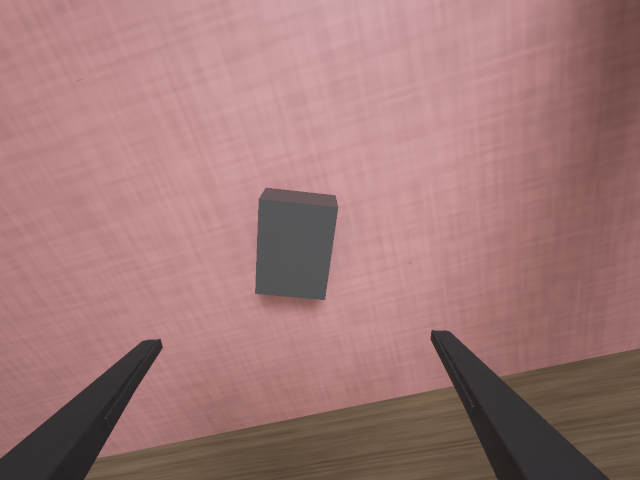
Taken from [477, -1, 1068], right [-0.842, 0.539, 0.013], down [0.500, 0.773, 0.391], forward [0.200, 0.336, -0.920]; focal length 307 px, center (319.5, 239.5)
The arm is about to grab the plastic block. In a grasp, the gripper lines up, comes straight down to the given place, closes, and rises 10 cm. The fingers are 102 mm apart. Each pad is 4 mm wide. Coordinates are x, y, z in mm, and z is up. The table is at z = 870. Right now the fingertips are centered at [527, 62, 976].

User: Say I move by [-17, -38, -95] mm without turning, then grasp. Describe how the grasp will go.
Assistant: The fingers miss it, and close on air.

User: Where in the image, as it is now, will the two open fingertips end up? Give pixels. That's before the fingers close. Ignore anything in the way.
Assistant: [209, 181] and [376, 175]

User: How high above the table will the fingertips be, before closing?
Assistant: 10 mm
